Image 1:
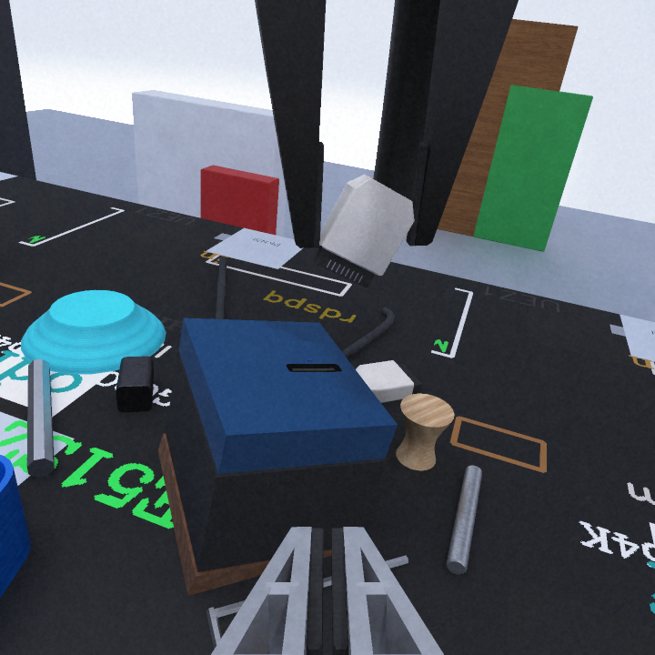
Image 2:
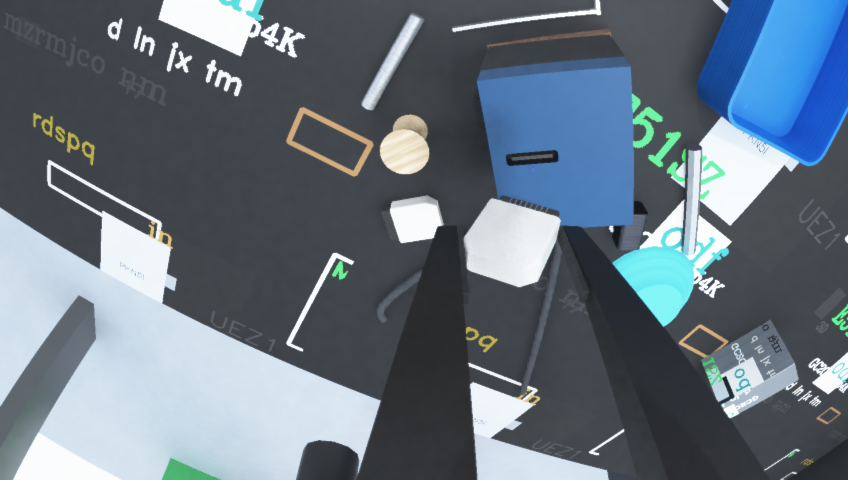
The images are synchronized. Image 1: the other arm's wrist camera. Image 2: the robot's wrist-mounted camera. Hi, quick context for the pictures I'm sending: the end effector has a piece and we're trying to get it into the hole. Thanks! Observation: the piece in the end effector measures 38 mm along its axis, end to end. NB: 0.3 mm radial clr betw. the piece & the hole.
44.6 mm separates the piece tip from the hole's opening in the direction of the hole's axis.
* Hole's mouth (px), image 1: [314, 367]
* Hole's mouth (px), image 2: [532, 158]
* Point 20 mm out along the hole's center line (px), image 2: [531, 178]
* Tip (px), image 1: [340, 274]
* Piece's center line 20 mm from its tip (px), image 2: [512, 238]
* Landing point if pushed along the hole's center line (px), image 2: [531, 157]
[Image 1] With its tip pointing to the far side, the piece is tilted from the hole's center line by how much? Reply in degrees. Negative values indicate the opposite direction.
-8.9
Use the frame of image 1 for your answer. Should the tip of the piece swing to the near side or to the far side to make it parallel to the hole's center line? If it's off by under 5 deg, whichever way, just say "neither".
Far side
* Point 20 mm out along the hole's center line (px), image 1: [325, 327]
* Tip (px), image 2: [529, 208]
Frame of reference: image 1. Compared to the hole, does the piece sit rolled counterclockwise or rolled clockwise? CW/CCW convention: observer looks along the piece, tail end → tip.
Clockwise
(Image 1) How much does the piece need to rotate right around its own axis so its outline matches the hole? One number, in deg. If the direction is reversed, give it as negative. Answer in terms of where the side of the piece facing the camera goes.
12.6
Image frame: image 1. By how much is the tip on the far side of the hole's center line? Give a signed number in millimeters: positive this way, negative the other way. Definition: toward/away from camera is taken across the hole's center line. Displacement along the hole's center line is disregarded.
0.0
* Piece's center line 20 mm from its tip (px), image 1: [365, 229]
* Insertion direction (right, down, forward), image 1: [-0.24, 0.87, 0.43]
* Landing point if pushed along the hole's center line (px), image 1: [314, 368]
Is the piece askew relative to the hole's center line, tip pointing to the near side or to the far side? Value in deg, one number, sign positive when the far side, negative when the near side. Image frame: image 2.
-3.3
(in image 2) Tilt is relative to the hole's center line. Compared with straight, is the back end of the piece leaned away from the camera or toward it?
Away from the camera
